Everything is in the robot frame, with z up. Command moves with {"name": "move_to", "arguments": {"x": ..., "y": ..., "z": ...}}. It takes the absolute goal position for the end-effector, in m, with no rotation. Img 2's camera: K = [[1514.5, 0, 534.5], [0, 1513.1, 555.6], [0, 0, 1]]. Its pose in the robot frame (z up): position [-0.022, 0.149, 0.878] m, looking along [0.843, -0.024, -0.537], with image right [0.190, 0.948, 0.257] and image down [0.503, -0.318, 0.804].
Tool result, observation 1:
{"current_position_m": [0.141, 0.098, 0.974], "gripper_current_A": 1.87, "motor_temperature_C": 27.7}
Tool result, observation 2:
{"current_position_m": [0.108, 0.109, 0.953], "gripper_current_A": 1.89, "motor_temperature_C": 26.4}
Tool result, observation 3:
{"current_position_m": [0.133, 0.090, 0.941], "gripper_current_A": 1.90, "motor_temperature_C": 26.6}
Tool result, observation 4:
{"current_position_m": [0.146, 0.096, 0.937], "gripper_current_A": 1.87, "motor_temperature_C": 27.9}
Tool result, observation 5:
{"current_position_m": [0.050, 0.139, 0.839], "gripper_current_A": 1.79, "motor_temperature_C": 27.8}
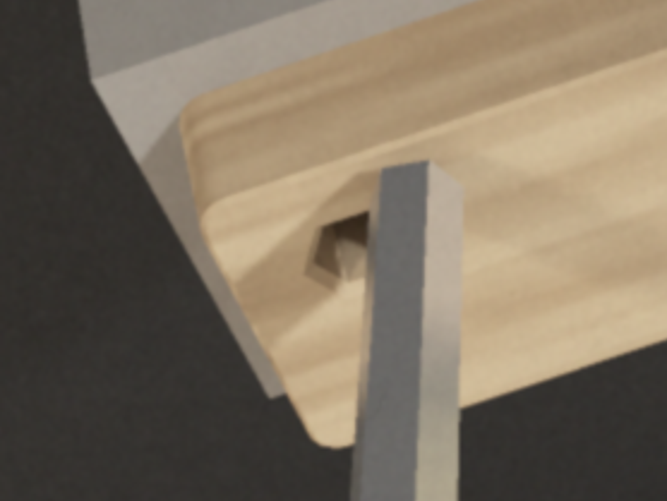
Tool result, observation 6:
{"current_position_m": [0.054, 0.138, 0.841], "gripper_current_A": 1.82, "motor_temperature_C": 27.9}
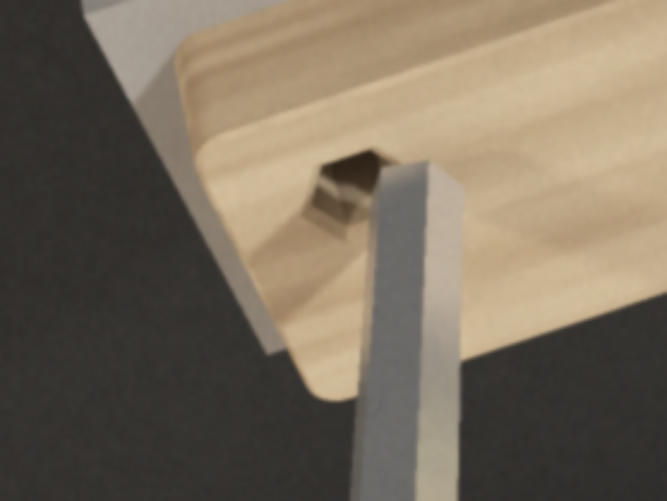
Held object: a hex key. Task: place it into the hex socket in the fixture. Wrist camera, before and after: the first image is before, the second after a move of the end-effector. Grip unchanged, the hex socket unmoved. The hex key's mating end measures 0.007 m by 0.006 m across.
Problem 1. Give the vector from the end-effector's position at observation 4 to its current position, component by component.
[-0.092, 0.042, -0.096]
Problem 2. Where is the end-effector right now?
[0.054, 0.138, 0.841]
